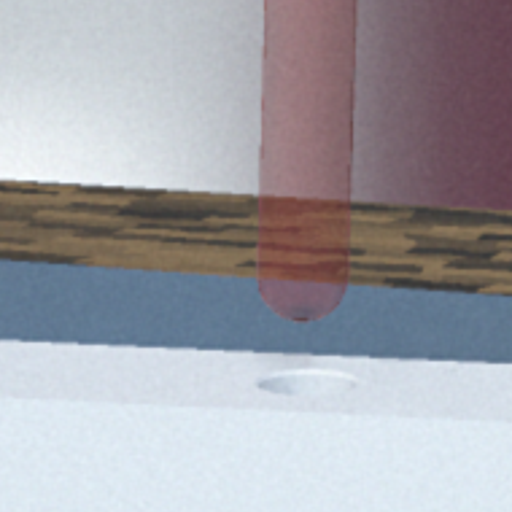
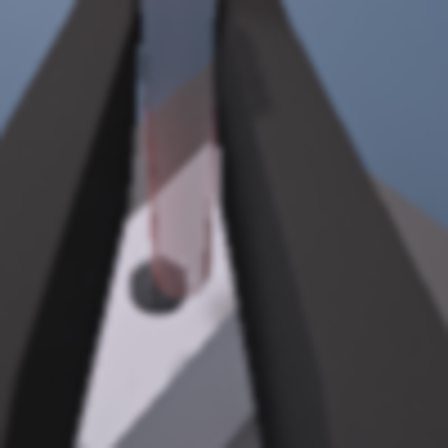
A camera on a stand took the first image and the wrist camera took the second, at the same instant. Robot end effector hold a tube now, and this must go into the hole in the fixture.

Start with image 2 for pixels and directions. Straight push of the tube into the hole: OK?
No. Move the tube 3.5 mm to the left and 1.2 mm away from the viewer. Then slide it straight in.
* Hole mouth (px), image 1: (307, 382)
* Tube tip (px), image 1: (301, 320)
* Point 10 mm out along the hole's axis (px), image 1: (308, 280)
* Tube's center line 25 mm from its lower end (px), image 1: (308, 67)
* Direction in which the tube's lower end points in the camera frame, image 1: [-0.04, 0.99, 0.13]
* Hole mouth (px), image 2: (159, 286)
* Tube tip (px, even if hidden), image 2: (182, 278)
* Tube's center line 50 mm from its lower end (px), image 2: (180, 106)
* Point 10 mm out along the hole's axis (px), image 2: (159, 257)
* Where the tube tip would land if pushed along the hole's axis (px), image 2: (181, 293)
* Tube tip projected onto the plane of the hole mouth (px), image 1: (301, 373)
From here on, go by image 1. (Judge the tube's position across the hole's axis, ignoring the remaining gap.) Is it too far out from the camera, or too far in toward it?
Too far out from the camera, 3.7 mm.
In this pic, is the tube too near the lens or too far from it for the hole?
Too far
